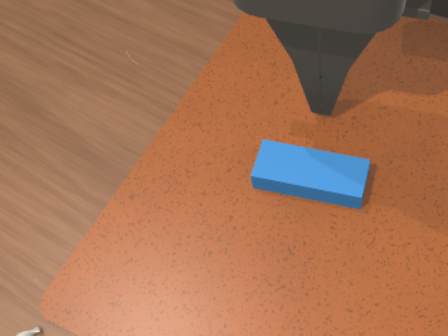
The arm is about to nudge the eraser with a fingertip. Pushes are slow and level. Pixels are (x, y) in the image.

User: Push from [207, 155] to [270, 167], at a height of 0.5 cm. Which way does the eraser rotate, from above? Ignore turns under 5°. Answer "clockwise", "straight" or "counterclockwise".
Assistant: straight

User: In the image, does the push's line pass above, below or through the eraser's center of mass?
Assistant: Through it

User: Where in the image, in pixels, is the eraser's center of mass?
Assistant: [311, 173]

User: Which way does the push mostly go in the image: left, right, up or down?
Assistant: right
